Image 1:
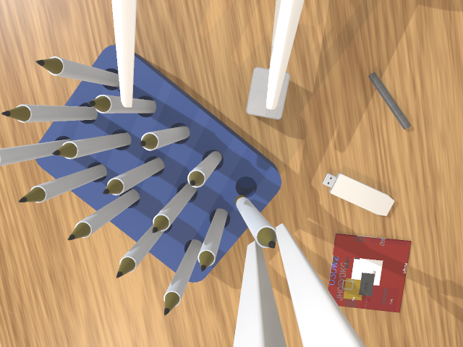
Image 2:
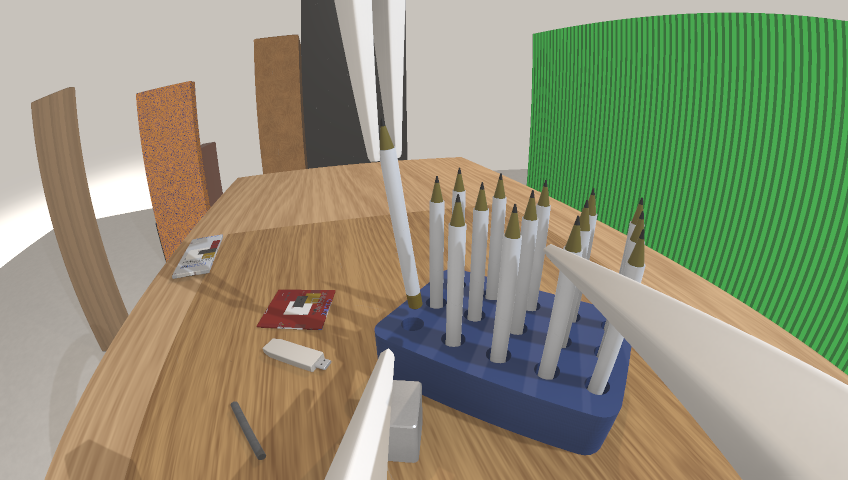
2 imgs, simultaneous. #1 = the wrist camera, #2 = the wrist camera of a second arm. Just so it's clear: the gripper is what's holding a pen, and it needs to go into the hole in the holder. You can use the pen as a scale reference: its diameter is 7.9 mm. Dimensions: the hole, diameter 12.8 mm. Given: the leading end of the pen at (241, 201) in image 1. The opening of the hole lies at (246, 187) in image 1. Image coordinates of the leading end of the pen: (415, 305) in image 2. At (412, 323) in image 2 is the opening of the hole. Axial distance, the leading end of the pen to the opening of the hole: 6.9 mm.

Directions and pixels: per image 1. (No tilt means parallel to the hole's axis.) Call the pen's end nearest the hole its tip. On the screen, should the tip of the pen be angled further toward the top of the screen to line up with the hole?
Yes
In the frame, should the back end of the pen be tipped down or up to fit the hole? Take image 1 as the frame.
down
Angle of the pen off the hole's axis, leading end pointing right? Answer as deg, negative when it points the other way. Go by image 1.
-8
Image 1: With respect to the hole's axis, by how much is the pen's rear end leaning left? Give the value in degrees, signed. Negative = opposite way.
-8
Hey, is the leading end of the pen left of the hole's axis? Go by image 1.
yes
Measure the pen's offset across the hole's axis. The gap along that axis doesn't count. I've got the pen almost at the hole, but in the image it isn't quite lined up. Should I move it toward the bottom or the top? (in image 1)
top
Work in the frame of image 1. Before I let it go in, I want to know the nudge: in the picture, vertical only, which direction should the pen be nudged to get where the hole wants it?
Up
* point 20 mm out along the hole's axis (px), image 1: (245, 194)
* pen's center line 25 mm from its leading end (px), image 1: (246, 208)
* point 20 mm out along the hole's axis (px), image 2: (411, 293)
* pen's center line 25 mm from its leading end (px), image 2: (408, 269)
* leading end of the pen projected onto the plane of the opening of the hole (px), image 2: (416, 316)
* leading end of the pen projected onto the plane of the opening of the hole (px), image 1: (241, 198)
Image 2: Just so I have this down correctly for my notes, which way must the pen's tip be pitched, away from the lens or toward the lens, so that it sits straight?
Toward
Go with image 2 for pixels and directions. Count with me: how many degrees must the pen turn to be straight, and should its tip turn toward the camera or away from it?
6 degrees, toward the camera.
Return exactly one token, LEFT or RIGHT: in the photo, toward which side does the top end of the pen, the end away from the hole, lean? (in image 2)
LEFT
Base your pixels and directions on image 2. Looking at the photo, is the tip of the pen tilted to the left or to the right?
To the right.
